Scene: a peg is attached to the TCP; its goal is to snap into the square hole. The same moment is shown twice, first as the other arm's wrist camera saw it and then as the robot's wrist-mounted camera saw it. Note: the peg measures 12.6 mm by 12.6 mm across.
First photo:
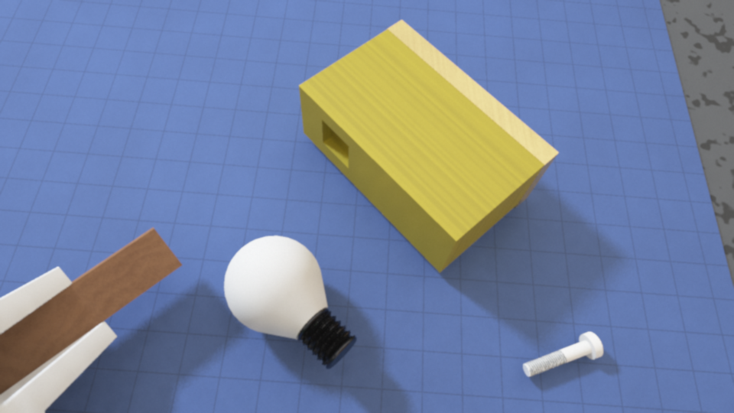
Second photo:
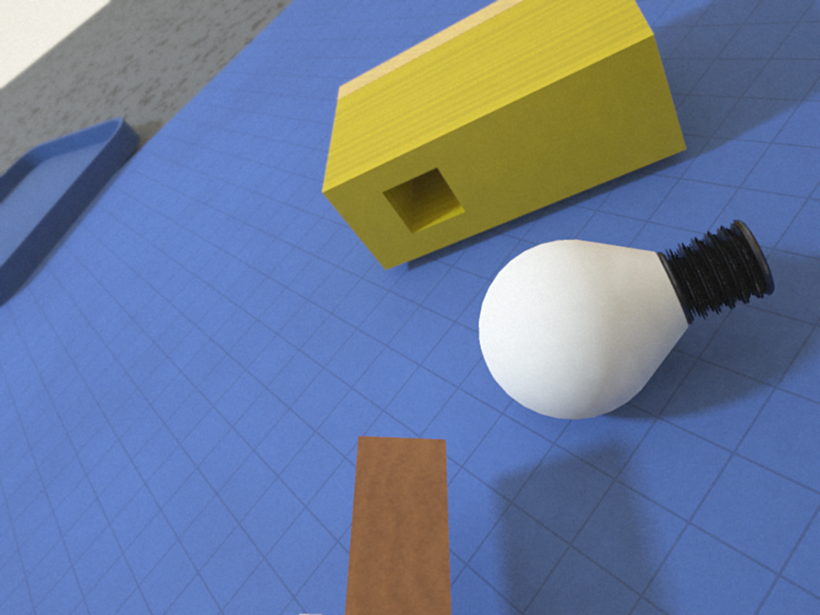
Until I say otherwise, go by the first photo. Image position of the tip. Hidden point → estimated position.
(167, 245)

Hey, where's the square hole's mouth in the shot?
(335, 144)

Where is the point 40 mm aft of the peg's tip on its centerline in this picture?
(34, 337)

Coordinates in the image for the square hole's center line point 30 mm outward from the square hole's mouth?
(259, 197)

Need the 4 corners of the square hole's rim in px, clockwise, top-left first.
(321, 119), (348, 146), (348, 168), (322, 142)

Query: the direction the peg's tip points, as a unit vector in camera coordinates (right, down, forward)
[0.75, -0.58, 0.33]

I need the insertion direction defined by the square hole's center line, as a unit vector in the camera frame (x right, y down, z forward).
[0.75, -0.58, 0.33]

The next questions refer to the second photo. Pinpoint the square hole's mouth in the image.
(424, 202)

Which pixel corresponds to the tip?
(400, 459)

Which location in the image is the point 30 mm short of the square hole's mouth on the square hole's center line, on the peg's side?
(424, 306)

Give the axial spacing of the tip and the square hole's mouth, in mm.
59 mm

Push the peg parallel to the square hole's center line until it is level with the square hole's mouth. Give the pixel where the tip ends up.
(406, 211)

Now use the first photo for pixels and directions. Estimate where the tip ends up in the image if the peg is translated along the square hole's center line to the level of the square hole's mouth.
(326, 135)

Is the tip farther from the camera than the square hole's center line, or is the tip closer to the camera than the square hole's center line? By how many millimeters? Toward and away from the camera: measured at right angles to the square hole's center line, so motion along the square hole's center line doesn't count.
farther, 2 mm

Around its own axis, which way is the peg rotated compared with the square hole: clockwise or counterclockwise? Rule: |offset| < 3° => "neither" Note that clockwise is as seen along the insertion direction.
clockwise

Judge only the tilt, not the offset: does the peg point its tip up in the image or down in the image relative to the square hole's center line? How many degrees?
0°

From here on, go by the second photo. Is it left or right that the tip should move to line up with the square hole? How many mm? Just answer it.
right, 4 mm

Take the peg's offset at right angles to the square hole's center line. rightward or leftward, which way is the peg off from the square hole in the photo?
leftward
